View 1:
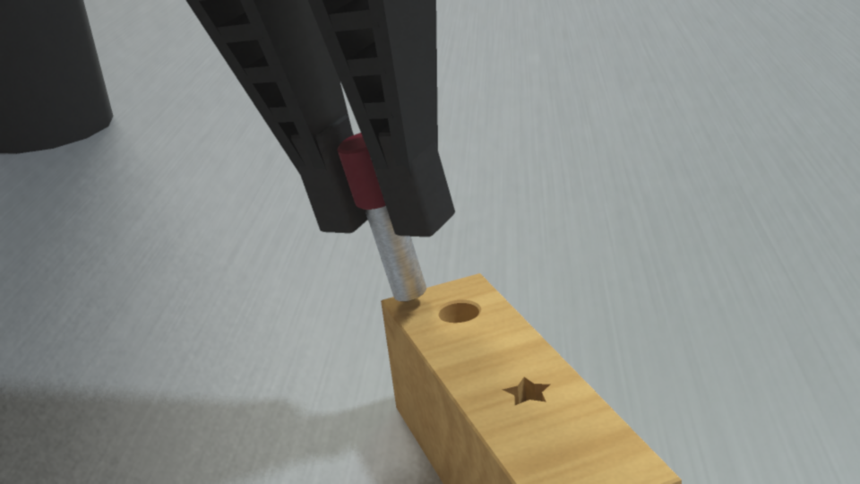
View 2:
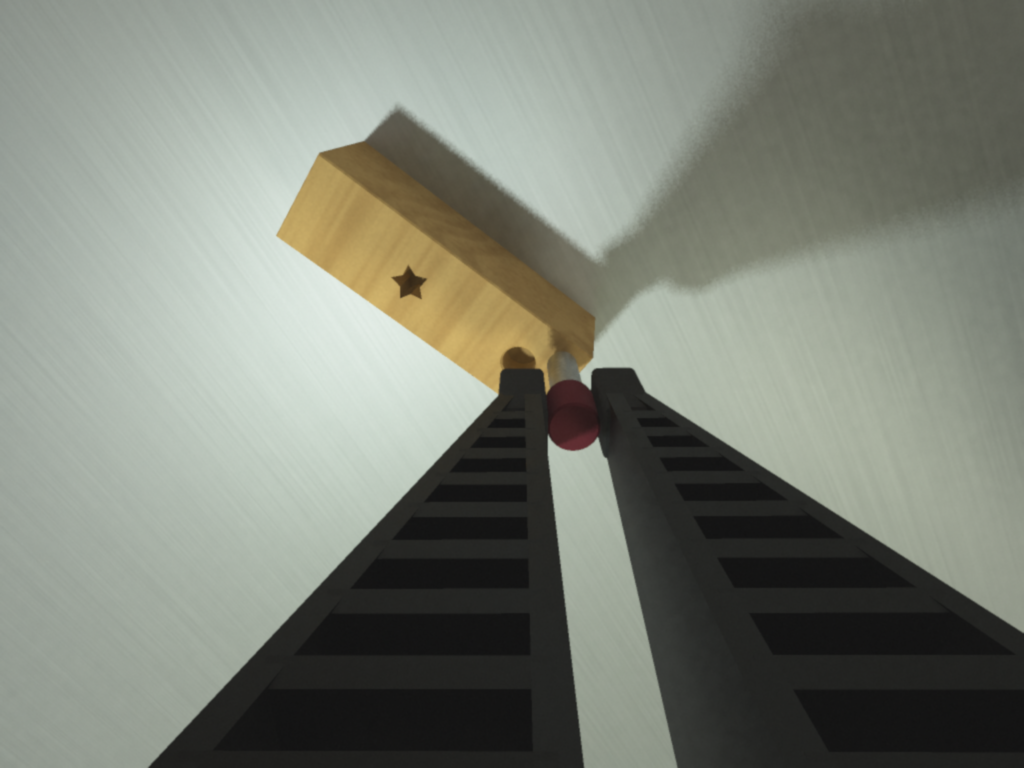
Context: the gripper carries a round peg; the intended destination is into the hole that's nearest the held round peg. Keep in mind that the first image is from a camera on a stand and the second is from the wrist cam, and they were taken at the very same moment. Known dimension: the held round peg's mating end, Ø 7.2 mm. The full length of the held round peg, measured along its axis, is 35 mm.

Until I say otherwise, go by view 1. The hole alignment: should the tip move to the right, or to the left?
right
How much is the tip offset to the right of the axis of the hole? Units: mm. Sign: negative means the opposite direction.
-9.4
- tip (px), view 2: (561, 365)
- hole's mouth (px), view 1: (458, 311)
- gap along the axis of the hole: 2.6 mm
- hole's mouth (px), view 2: (518, 363)
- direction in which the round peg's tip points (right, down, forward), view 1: [0.26, 0.86, 0.45]
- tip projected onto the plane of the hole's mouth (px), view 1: (411, 303)
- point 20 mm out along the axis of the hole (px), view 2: (506, 401)
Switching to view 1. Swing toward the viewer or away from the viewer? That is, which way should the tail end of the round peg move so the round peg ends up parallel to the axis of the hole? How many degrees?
away, 0.3°
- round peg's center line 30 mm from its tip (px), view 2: (571, 416)
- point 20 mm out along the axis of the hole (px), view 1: (449, 222)
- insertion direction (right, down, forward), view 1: [0.10, 0.89, 0.45]
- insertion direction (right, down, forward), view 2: [0.14, -0.45, 0.88]
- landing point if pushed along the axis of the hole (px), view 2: (562, 360)
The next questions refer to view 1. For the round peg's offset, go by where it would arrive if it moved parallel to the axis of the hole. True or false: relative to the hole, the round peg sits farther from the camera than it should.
True
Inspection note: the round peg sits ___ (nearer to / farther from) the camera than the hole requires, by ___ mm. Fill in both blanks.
Farther from, 5.3 mm
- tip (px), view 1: (410, 293)
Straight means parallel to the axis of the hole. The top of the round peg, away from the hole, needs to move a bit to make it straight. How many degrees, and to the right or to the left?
9.2° to the right
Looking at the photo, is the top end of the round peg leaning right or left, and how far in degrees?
Left, 9.2°
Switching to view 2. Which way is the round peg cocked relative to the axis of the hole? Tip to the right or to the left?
left
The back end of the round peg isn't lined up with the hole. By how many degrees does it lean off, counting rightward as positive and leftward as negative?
+6.1°
